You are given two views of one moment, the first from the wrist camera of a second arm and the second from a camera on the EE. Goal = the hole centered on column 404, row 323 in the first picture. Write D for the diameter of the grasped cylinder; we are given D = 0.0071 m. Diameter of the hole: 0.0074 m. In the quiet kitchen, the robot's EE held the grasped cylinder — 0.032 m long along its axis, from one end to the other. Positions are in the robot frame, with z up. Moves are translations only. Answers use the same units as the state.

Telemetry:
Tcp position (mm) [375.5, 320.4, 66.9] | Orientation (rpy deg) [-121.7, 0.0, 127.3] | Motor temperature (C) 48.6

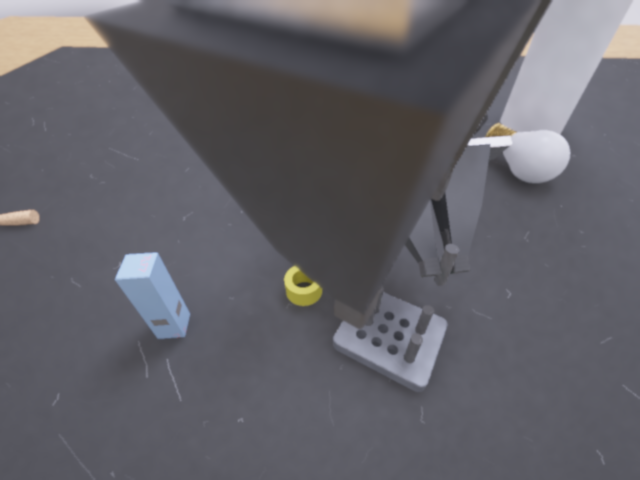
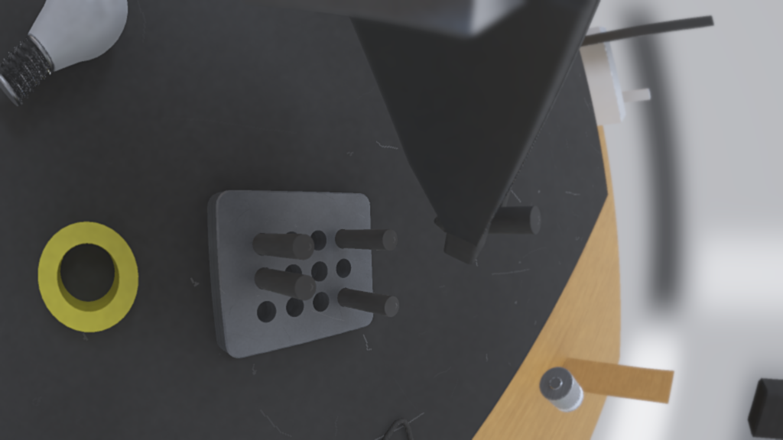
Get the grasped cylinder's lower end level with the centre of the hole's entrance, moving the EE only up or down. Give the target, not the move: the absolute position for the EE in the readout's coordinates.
[375.5, 320.4, 22.6]
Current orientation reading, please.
[-121.7, 0.0, 127.3]
